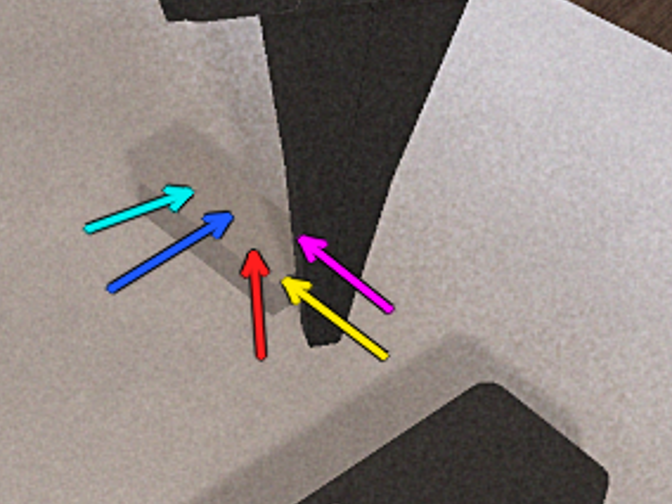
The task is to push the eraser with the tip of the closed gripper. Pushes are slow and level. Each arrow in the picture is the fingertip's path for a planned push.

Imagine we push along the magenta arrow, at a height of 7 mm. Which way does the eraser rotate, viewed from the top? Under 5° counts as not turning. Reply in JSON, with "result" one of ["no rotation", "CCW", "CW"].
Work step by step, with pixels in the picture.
The push goes from (389, 309) to (302, 239).
In the picture, it goes mostly left.
The center of mass is at (233, 228).
The push's line passes above the center of mass.
Pushing left, above the center of mass, turns it counterclockwise.
Answer: {"result": "CCW"}
